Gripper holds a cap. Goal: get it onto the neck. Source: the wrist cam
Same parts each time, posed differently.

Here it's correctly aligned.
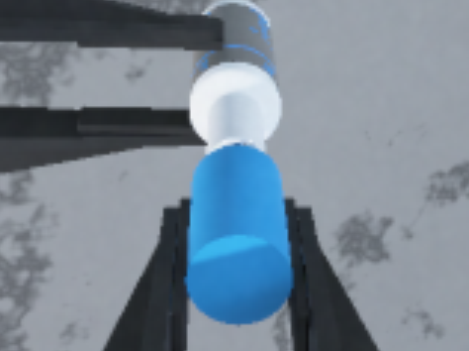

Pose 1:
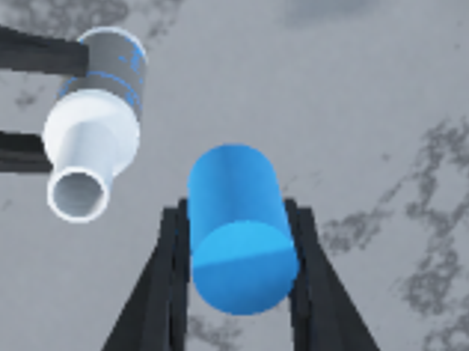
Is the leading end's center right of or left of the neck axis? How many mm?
Right, 25.9 mm
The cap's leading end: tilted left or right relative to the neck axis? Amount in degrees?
Left, 1.0°

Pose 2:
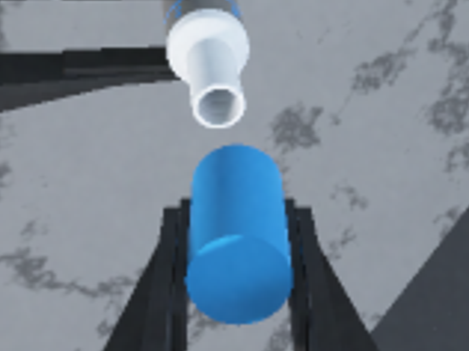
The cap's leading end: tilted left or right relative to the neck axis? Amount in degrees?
Right, 4.9°

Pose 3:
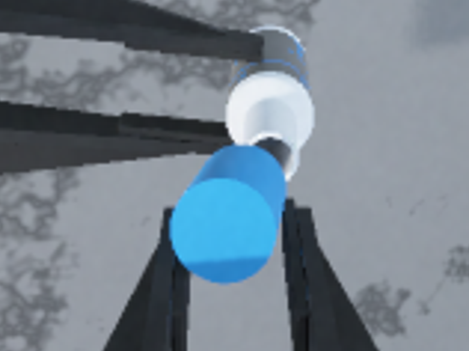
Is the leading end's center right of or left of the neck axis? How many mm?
Left, 4.8 mm
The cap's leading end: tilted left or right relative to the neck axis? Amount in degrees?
Right, 4.7°

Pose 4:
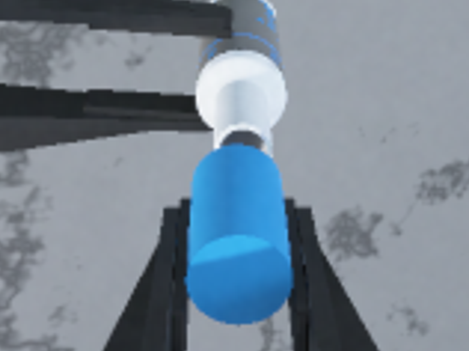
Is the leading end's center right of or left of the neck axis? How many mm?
Left, 1.1 mm
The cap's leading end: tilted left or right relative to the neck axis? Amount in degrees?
Left, 0.3°

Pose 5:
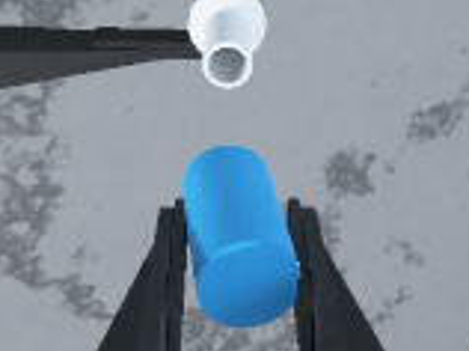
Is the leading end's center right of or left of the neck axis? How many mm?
Left, 0.4 mm
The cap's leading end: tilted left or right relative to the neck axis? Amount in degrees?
Left, 6.8°

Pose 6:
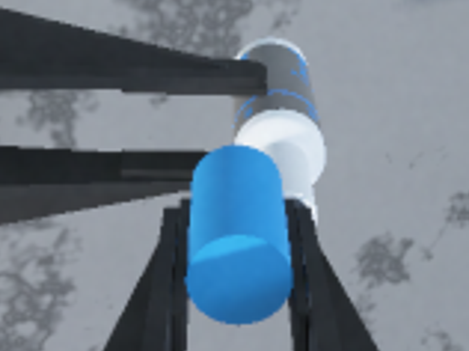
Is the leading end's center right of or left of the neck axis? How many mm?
Left, 8.2 mm
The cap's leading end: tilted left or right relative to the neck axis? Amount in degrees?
0.0°

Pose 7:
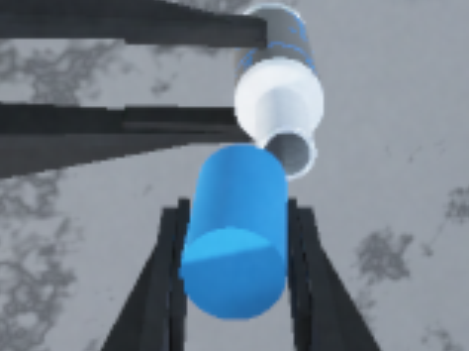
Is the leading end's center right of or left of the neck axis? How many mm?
Left, 8.1 mm
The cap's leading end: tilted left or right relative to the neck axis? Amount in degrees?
Right, 4.0°
